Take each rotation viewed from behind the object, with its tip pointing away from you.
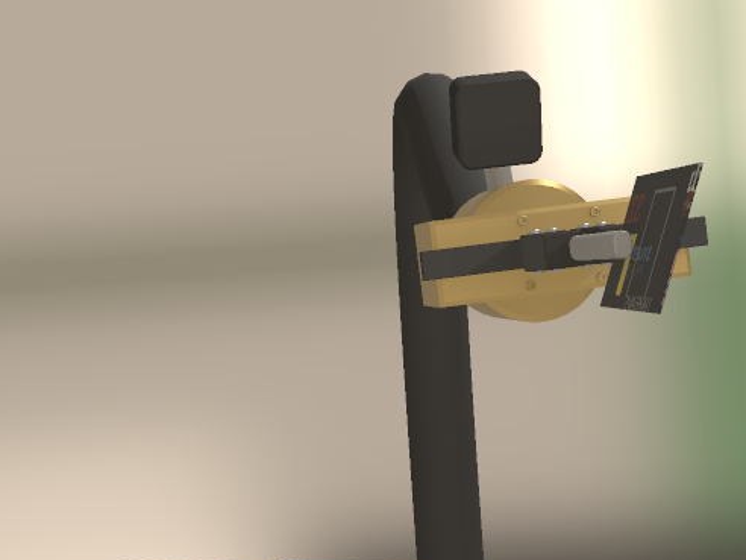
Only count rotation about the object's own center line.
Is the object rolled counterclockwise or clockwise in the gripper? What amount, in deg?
counterclockwise, 23°
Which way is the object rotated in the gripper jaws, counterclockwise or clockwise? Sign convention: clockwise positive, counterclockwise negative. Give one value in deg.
-23
